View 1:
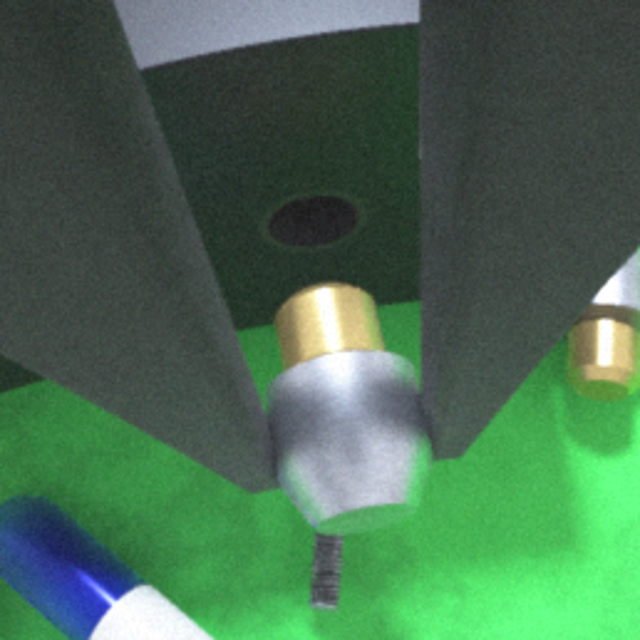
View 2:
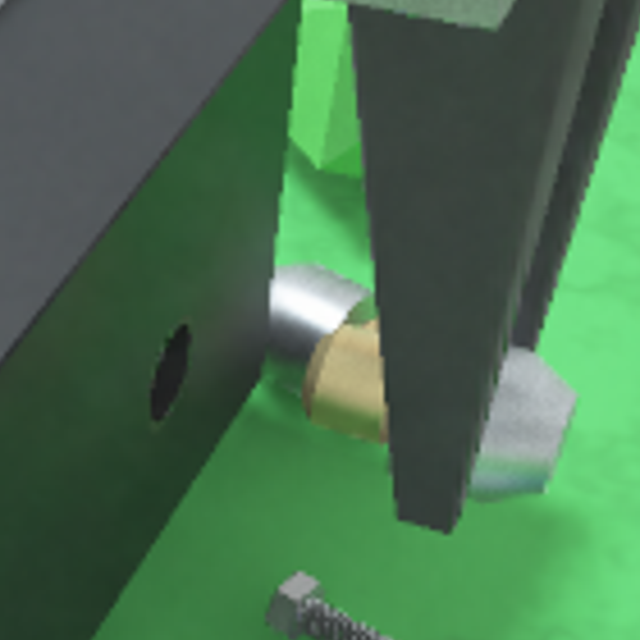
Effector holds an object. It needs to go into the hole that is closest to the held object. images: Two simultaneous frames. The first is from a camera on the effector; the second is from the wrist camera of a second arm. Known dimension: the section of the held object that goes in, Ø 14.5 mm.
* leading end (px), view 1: (322, 300)
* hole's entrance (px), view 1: (313, 221)
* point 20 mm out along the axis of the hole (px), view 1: (330, 322)
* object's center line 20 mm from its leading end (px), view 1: (347, 423)
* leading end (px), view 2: (314, 369)
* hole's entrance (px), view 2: (170, 373)
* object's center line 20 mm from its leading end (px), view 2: (457, 412)
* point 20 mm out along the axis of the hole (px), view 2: (302, 413)
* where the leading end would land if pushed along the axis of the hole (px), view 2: (171, 327)
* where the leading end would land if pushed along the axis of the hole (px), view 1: (303, 191)

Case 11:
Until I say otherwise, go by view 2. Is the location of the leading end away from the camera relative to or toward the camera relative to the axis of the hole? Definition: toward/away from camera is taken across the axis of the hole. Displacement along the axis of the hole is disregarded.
toward

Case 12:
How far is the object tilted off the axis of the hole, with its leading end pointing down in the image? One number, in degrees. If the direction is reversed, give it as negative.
0

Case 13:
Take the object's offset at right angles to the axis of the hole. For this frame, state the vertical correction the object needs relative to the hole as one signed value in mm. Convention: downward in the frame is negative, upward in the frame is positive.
-6 mm

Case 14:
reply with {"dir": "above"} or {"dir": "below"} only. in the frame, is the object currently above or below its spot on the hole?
{"dir": "above"}

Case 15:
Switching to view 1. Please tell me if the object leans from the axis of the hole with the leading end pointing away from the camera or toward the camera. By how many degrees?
2° toward
